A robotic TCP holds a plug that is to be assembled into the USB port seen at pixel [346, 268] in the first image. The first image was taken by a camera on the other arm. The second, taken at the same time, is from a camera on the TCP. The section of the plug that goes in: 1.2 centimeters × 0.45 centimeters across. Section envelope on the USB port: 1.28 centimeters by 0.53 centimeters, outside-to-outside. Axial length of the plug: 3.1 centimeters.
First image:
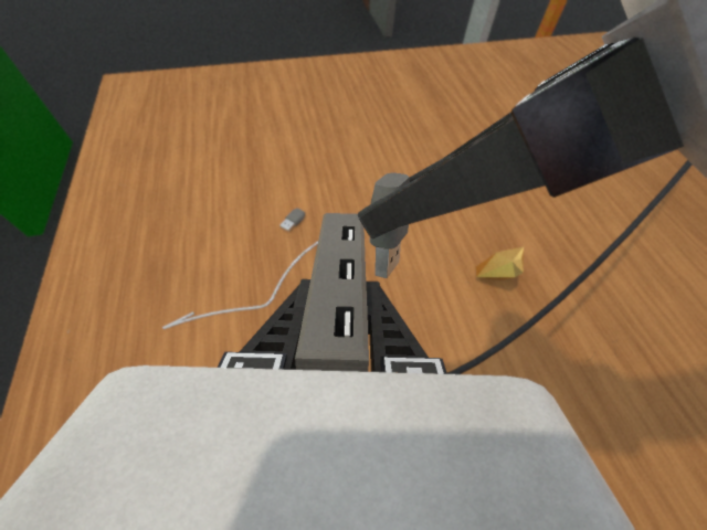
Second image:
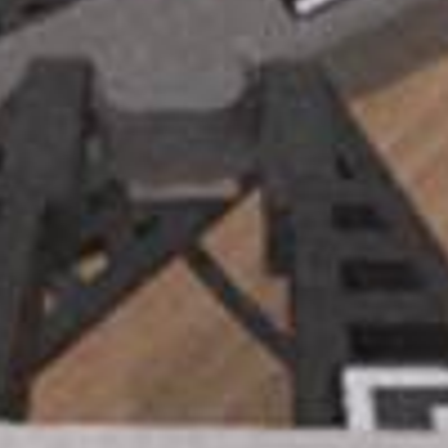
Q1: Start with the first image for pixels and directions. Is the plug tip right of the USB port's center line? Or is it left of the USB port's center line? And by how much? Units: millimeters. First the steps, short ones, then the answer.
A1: Tip at x=387, y=268, USB port at x=346, y=268
Gap along the axis ≈ 0.4 mm
Pushed straight in, it lands at x=387, y=269
Its miss has a component of 40.6 px right
Scale that way ≈ 2.92 px/mm
Offset = 40.6 / 2.92 = 13.9 mm
So: Right, 13.9 mm

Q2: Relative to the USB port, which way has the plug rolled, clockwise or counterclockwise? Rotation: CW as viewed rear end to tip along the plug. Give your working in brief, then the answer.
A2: Across its tip, its midline runs from x=381, y=267 to x=393, y=270
Matched to the USB port, that would run from x=380, y=268 to x=394, y=268
So it's rolled about 26° clockwise
So: Clockwise
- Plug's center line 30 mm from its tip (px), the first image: x=392, y=183
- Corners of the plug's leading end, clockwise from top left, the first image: x=387, y=259, x=399, y=261, x=387, y=279, x=374, y=276
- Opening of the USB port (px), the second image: x=128, y=77
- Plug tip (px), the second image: x=182, y=179
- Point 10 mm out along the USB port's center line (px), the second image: x=124, y=45
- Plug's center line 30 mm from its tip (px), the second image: x=173, y=77
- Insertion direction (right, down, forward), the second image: [-0.01, 0.40, 0.92]
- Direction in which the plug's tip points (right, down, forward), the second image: [0.00, 0.43, 0.90]
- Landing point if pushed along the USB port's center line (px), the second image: x=182, y=180

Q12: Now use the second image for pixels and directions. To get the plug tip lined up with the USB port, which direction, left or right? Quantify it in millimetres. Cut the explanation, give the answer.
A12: Left, 5.0 mm

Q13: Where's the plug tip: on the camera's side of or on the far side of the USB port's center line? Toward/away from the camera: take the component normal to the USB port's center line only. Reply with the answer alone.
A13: Camera's side

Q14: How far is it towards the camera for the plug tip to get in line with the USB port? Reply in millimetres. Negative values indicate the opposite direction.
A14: -13.0
